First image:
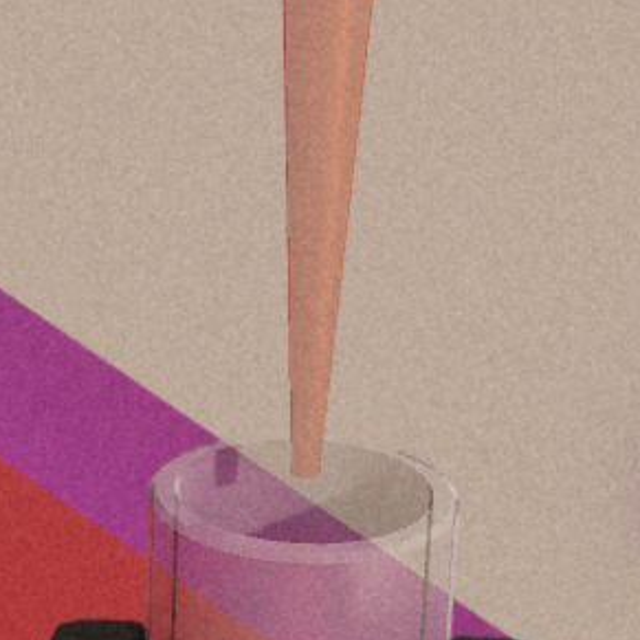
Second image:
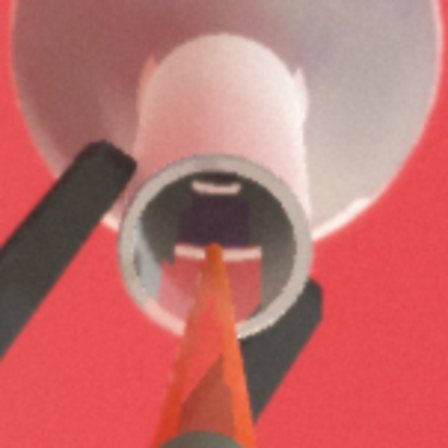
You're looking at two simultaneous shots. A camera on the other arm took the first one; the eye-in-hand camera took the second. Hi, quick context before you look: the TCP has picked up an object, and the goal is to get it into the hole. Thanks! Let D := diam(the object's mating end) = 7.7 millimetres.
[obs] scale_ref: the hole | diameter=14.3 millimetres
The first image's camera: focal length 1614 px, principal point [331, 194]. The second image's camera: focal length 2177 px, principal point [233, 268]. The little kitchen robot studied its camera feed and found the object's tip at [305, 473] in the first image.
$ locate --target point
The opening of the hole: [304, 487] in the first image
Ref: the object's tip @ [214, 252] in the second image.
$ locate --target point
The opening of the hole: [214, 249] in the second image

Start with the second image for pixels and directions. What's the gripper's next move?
It's lined up and straight, so push it straight in.
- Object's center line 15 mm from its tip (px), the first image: [318, 208]
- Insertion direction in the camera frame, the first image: [-0.05, 0.97, 0.22]
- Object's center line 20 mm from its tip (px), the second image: [210, 326]
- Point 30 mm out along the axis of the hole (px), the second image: [208, 366]
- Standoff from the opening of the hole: 0.09 cm
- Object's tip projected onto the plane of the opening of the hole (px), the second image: [214, 249]
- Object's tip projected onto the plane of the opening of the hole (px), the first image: [304, 487]
